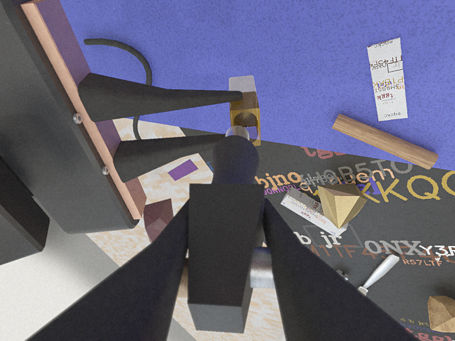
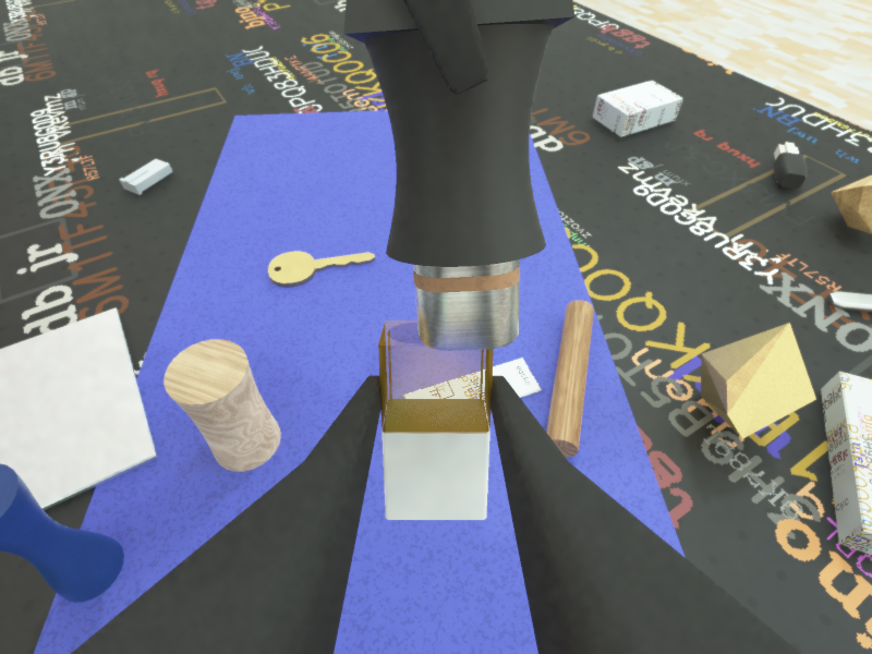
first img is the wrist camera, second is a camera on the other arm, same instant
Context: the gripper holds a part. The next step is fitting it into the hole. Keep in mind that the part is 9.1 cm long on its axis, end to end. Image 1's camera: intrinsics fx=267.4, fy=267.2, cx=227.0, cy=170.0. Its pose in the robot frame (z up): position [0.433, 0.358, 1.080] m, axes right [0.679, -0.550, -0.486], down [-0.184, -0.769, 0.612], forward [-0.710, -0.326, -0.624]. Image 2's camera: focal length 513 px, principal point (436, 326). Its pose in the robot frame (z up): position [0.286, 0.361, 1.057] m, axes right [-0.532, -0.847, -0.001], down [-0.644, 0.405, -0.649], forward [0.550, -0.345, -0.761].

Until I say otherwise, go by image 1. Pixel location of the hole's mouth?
(245, 129)
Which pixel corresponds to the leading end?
(237, 141)
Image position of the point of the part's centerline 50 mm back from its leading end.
(229, 209)
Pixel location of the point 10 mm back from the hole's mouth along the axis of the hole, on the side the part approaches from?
(246, 140)
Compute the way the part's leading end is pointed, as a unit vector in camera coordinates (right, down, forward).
[0.09, -0.62, 0.78]
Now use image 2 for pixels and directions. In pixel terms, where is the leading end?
(468, 336)
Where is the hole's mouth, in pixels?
(435, 332)
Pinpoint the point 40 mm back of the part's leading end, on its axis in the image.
(460, 120)
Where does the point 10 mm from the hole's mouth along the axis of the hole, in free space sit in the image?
(435, 286)
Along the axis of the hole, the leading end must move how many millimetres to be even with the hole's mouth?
1 mm
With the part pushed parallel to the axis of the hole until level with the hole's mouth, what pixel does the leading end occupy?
(468, 340)
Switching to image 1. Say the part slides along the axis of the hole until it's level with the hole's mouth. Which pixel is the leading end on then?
(237, 140)
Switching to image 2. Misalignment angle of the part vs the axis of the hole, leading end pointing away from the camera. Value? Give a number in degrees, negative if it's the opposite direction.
+5
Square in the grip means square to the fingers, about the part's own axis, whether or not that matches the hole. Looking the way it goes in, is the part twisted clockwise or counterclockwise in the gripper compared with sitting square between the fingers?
It's twisted counterclockwise in the gripper.
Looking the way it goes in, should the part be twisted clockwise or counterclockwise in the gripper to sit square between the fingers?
It should be twisted clockwise in the gripper.
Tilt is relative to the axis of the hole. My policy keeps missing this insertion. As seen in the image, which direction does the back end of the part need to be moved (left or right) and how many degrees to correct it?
Right, 3 degrees
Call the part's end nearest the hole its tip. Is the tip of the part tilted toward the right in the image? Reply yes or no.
yes
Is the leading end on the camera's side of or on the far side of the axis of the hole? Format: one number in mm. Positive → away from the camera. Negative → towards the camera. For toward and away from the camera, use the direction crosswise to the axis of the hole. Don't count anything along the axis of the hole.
-5
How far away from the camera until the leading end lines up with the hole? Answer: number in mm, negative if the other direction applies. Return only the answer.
+5
